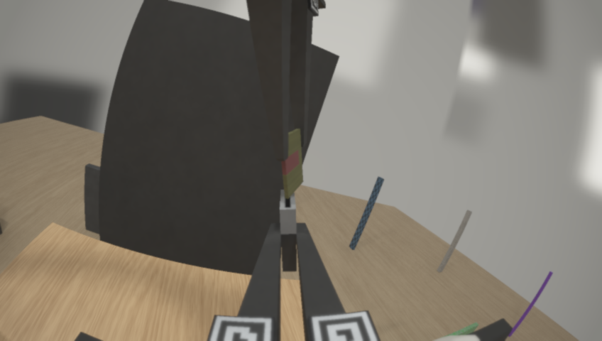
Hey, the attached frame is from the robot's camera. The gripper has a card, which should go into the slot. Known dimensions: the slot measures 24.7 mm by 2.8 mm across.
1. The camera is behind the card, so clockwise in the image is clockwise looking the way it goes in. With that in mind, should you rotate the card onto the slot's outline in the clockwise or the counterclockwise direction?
Rotate it in the counterclockwise direction.
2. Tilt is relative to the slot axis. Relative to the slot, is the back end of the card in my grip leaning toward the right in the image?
No
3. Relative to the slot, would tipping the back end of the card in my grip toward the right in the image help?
Yes
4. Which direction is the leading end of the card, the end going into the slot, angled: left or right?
right
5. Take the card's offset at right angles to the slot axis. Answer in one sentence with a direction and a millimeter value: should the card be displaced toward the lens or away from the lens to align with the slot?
It should be displaced 3.1 mm toward the lens.
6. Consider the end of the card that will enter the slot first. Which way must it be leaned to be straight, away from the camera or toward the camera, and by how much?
Toward the camera, 4°
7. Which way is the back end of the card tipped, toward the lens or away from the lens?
Toward the lens
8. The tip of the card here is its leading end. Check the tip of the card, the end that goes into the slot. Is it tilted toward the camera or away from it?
Away from it
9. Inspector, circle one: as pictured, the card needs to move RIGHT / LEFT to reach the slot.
Left
